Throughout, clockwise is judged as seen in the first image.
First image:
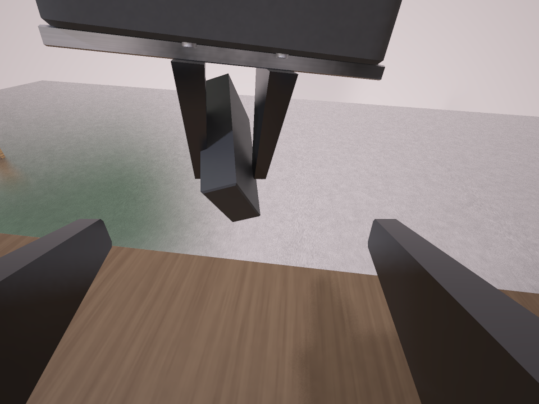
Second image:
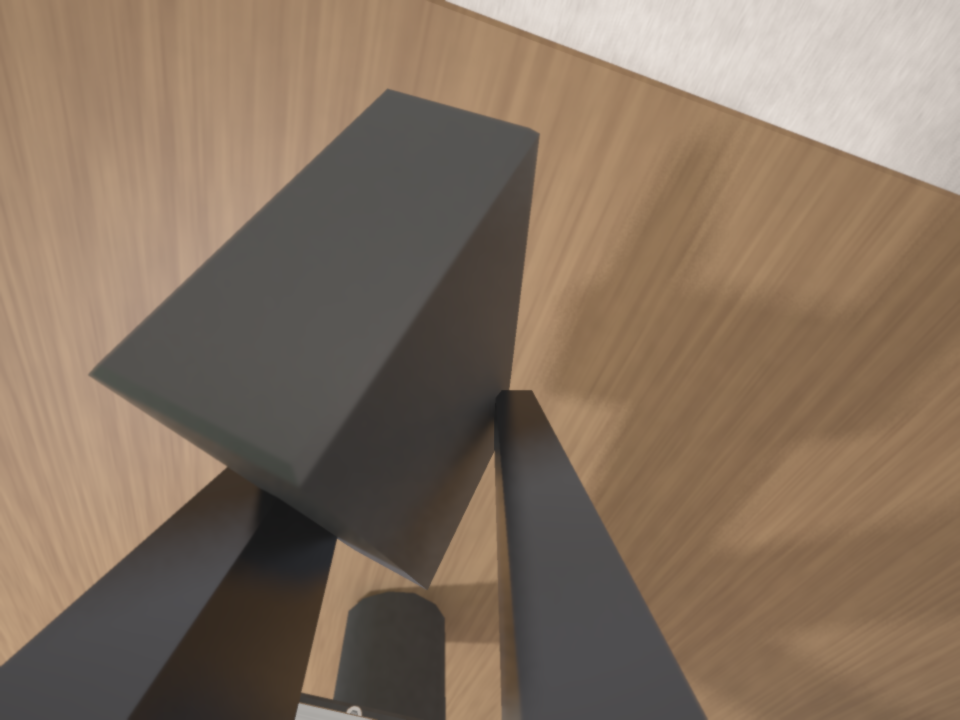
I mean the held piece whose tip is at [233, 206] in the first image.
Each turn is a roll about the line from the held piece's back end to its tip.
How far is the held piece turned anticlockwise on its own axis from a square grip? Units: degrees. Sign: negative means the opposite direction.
26
